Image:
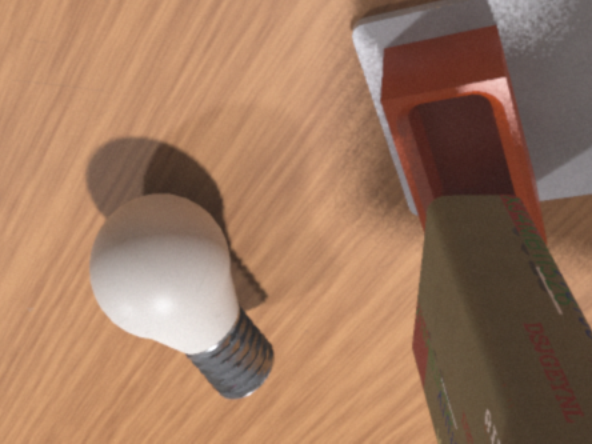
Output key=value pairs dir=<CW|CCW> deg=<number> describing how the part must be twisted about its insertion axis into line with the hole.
dir=CCW deg=19

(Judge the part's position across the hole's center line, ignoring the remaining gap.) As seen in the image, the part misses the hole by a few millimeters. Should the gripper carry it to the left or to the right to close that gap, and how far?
To the right, 1.3 mm

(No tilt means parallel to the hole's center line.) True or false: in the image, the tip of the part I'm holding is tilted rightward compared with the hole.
False

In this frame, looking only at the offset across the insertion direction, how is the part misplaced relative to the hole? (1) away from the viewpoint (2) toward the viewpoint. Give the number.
2

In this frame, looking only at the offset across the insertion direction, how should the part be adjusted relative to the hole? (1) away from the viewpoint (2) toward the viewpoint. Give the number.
1

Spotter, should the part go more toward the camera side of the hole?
No

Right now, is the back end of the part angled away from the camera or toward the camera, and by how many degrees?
Toward the camera, 3 degrees
